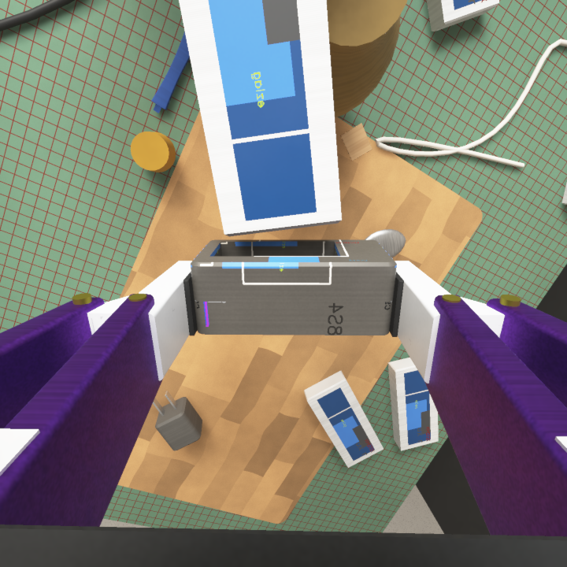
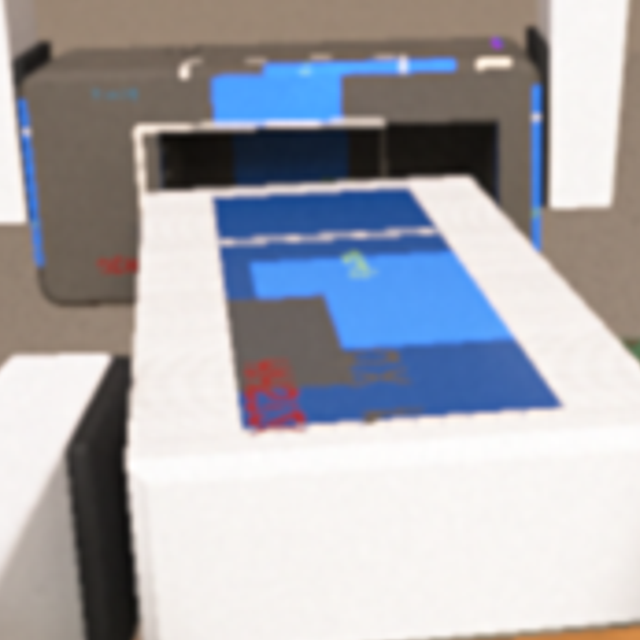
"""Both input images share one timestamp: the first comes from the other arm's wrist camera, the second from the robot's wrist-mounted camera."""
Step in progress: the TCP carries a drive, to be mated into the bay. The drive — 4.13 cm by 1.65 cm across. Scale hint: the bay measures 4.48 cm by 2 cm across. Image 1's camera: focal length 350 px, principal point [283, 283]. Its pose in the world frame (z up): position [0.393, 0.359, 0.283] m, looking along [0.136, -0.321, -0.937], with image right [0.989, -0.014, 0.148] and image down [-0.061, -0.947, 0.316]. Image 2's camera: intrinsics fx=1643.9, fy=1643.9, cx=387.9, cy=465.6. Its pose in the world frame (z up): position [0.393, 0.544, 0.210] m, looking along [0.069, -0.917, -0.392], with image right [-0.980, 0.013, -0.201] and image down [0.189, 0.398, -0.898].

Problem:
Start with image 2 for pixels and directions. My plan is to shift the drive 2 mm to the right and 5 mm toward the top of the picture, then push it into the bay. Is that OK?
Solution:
Not yet. Swing the drive's back end 7° to the left, pivoting on its tip. Then make that move, and guide it straight in.
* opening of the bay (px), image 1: [276, 248]
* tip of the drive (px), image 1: [283, 225]
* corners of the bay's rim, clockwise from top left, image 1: [220, 241], [334, 241], [340, 256], [209, 256]
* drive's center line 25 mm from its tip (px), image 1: [274, 154]
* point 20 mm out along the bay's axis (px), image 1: [275, 192]
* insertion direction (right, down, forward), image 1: [0.01, 0.93, 0.36]
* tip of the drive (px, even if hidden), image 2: [310, 246]
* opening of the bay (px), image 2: [330, 200]
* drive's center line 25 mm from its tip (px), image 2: [327, 295]
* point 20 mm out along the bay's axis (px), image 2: [325, 234]
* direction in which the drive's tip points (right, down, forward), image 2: [-0.13, -0.35, 0.93]
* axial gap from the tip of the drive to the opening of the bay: 7 mm
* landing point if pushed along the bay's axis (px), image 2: [312, 233]
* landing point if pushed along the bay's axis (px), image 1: [283, 245]
